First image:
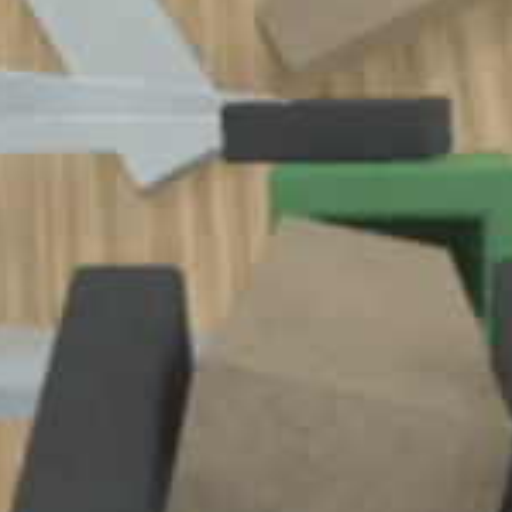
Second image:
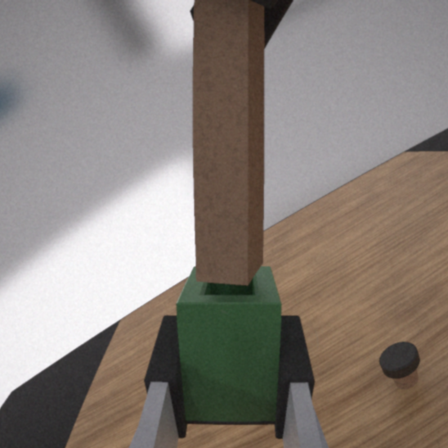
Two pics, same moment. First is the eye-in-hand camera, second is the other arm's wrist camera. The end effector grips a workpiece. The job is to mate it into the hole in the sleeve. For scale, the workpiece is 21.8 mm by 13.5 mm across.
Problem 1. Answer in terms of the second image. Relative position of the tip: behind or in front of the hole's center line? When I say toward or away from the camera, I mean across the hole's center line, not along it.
in front
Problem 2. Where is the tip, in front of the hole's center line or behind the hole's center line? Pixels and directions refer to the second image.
in front
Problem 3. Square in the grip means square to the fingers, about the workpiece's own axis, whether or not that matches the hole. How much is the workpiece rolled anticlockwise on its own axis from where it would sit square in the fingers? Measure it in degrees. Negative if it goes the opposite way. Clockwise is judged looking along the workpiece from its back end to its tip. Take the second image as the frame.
-13.6
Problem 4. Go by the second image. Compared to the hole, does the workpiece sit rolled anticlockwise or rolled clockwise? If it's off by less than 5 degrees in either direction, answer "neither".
clockwise
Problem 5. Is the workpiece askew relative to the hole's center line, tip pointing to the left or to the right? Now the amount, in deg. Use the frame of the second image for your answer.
0.0 degrees
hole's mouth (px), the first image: (401,270)
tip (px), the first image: (354,282)
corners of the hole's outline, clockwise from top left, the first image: (316,219), (484,216), (486,320), (318,324)
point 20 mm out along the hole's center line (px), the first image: (404,293)
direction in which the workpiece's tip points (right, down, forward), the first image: [0.01, -0.09, 1.00]
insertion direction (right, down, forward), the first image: [0.01, -0.09, 1.00]
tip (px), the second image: (232,271)
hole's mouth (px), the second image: (230,281)
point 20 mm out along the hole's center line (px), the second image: (229,214)
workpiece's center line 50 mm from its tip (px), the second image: (231,88)
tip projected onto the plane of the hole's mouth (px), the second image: (232,288)
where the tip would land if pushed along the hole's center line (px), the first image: (354,277)
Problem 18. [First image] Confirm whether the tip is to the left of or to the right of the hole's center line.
left
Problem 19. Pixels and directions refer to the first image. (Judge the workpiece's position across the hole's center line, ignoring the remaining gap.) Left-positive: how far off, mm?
6.3 mm
